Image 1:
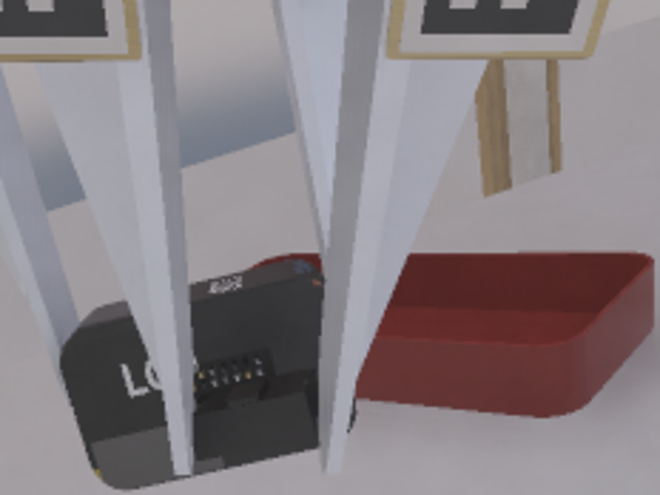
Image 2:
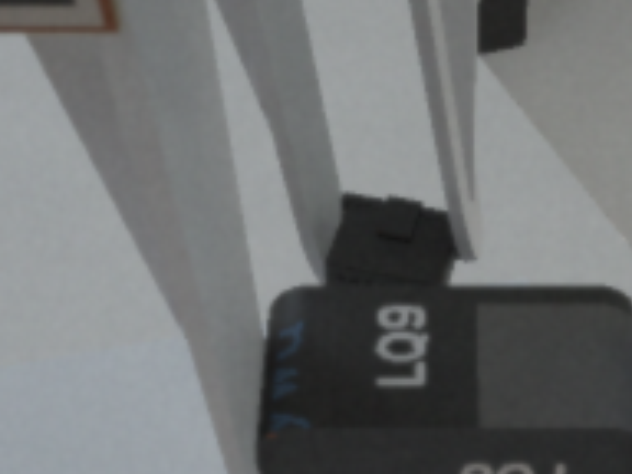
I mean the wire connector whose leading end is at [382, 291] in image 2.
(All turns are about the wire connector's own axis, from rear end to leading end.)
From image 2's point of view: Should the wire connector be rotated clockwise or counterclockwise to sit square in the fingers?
counterclockwise
